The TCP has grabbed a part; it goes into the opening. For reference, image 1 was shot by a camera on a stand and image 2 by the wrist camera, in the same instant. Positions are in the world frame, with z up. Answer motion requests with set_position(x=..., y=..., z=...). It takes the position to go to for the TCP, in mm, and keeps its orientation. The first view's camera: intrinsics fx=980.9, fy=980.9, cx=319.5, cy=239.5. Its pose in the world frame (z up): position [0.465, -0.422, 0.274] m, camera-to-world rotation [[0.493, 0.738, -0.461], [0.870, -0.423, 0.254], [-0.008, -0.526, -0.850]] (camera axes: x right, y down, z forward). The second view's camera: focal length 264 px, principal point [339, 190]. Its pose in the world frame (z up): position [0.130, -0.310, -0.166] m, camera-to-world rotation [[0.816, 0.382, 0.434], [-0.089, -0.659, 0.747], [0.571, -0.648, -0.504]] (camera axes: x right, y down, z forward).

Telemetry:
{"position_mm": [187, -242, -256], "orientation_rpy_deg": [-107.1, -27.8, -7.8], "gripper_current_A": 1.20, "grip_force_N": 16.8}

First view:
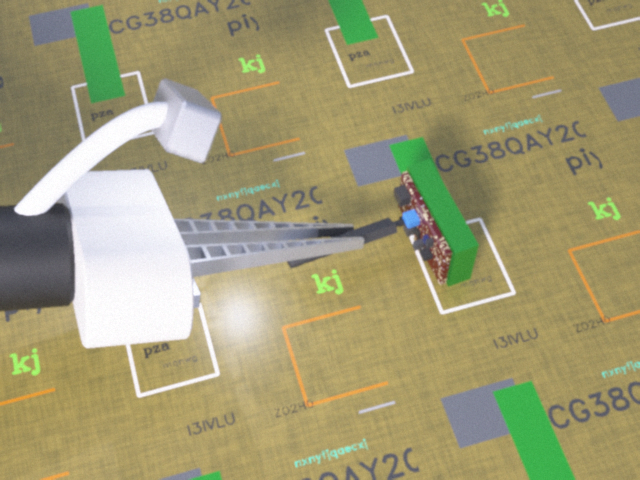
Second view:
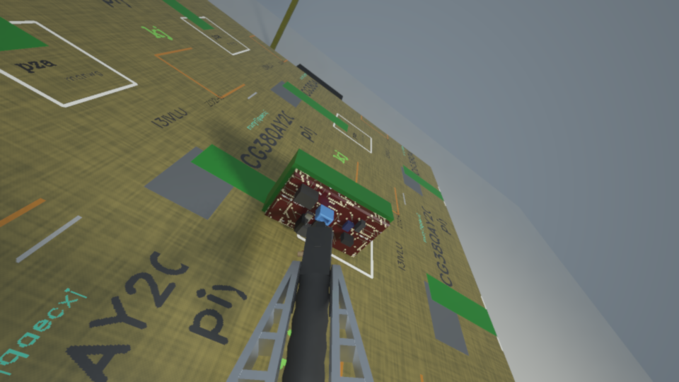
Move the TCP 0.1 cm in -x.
set_position(x=186, y=-242, z=-256)
